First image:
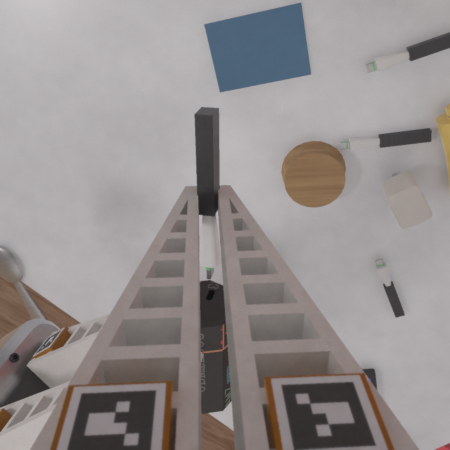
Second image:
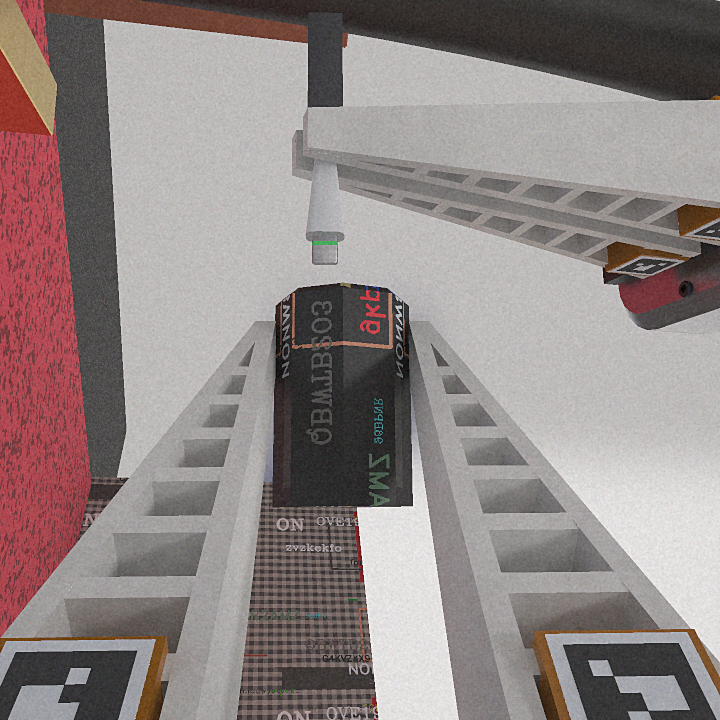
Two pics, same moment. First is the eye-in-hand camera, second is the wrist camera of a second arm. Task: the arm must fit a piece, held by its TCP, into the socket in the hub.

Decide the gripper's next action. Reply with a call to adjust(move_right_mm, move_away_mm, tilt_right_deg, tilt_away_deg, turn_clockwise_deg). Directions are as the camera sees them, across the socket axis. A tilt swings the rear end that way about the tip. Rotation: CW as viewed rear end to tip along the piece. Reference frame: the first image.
adjust(0.0, 0.2, 0, 0, 0)
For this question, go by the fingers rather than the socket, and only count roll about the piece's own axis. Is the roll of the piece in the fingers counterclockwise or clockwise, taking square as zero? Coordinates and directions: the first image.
clockwise
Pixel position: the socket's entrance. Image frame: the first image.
[210, 294]
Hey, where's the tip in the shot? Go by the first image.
[210, 275]
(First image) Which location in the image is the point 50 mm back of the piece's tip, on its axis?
[207, 149]
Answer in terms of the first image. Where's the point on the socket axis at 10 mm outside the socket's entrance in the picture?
[210, 273]
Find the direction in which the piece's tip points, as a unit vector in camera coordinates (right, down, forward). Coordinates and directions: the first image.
[0.00, 0.88, 0.48]
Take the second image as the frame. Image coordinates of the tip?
[325, 263]
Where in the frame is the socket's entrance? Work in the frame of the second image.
[324, 302]
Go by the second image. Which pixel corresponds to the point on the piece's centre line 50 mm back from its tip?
[325, 67]
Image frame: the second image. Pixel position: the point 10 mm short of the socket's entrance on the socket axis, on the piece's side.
[324, 260]
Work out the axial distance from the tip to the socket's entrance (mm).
9 mm
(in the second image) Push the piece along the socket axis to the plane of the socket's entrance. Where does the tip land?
[324, 302]
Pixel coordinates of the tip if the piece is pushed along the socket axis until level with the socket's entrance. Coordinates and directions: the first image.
[210, 294]
